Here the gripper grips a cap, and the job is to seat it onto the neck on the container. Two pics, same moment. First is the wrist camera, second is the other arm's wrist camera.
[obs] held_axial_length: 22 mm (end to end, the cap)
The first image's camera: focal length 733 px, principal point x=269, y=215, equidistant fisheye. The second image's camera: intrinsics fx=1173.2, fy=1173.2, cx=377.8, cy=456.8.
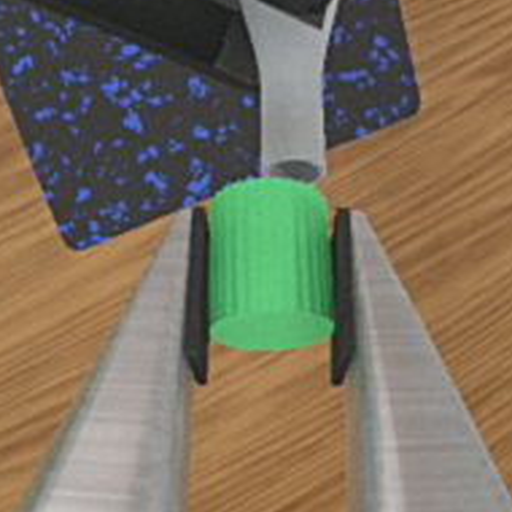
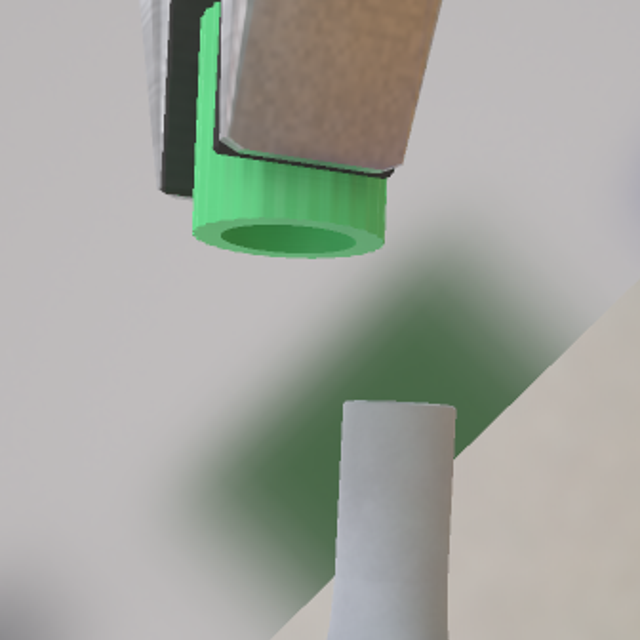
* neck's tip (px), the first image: x=293, y=174
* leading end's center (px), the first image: x=267, y=207
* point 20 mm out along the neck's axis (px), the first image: x=295, y=267
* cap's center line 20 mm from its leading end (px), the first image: x=271, y=320
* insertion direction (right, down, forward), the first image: [0.00, -0.89, 0.46]
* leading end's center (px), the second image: x=288, y=239
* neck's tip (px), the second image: x=399, y=404
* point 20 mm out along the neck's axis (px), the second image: x=408, y=226
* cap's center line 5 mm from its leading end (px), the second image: x=290, y=191
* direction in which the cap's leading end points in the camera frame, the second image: [-0.04, 1.00, -0.02]
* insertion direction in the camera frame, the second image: [-0.05, 1.00, 0.00]
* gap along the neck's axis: 1.59 cm
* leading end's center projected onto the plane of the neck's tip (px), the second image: x=281, y=393
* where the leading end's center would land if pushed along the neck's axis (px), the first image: x=267, y=129
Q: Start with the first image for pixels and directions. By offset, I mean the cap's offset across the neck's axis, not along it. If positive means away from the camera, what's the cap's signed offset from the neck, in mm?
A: -15.9 mm
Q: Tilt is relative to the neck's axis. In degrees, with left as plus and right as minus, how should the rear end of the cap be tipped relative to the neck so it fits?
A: +2°
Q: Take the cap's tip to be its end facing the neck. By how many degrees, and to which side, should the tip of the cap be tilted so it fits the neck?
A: 2° to the right
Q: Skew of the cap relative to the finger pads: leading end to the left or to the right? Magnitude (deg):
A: left, 3 degrees
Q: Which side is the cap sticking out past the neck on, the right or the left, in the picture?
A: left
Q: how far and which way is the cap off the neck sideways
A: 4.8 mm left
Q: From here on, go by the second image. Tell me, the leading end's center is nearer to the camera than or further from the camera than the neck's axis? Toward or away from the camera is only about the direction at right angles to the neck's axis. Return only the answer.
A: nearer
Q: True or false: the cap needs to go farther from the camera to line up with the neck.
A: True
